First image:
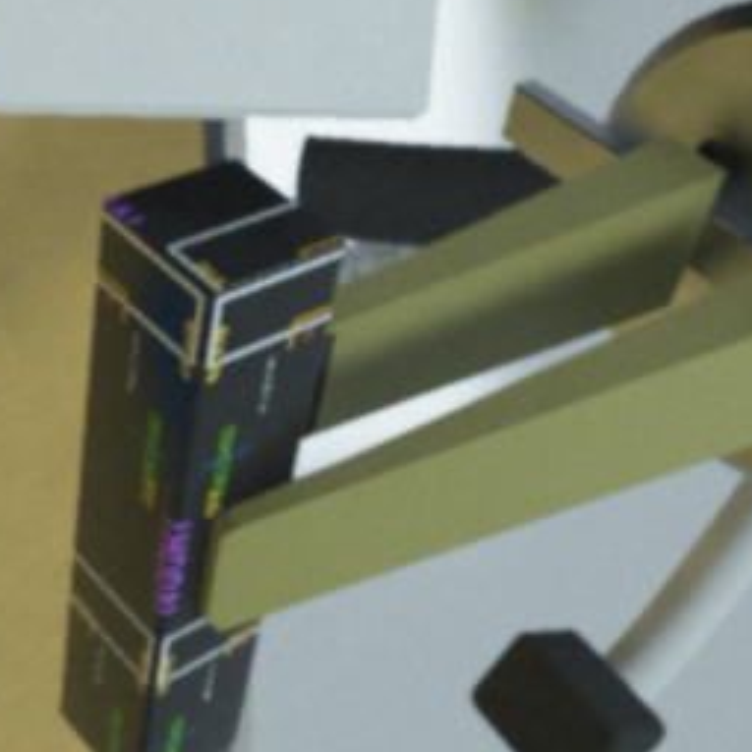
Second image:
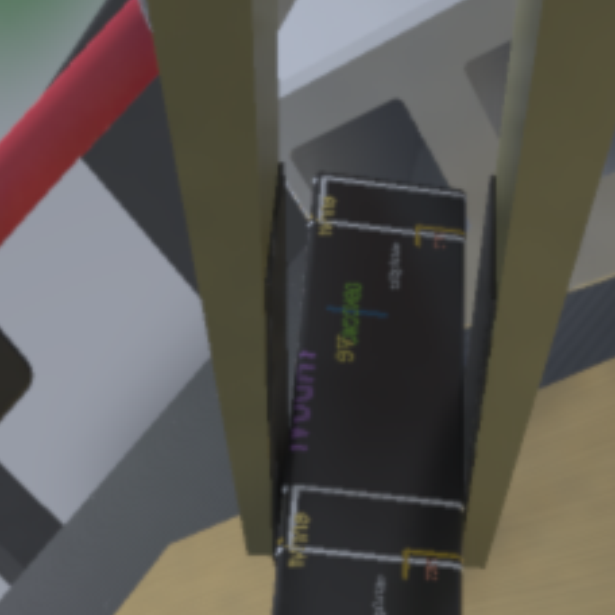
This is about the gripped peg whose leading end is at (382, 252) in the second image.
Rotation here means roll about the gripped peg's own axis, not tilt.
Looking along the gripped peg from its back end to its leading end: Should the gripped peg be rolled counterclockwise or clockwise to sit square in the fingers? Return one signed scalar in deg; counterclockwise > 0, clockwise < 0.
4
